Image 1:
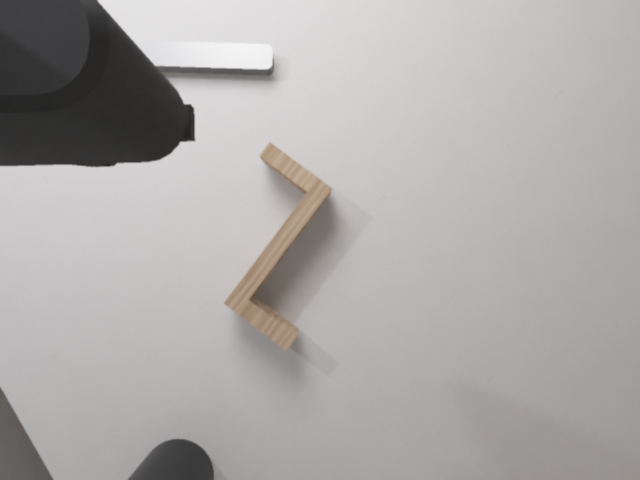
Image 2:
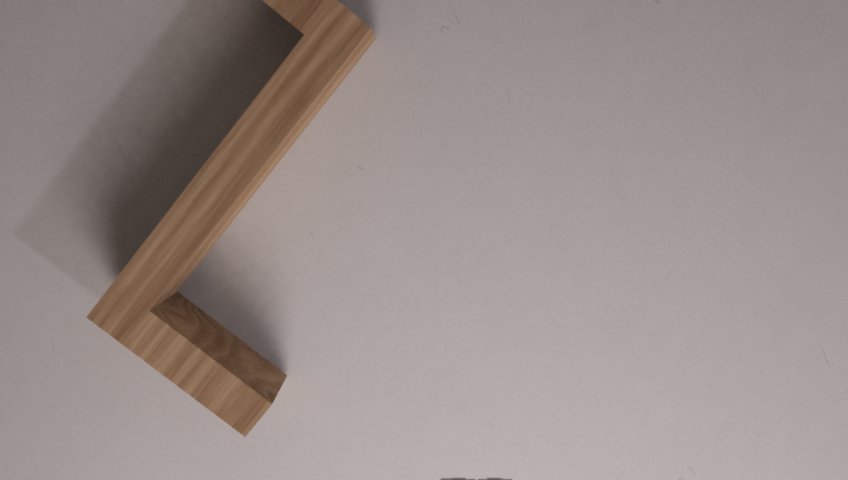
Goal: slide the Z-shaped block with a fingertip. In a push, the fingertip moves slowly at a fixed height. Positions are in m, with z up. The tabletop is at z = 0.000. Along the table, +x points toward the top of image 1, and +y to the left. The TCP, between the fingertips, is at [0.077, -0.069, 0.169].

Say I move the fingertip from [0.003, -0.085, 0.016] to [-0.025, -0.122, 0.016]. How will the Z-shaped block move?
It slides, and turns counterclockwise by about 25° (seen from above).
